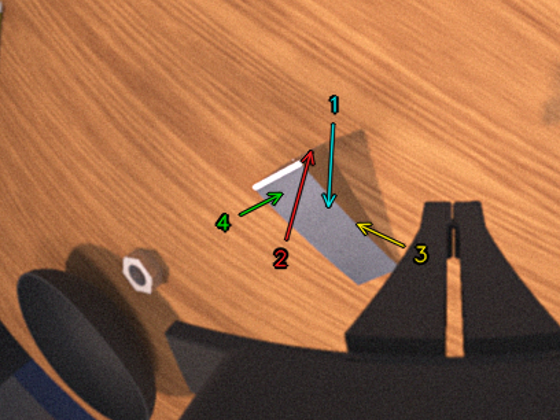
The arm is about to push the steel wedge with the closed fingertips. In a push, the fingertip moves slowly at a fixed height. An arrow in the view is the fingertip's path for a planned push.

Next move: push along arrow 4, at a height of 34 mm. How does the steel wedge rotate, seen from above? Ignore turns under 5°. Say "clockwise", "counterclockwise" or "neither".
clockwise
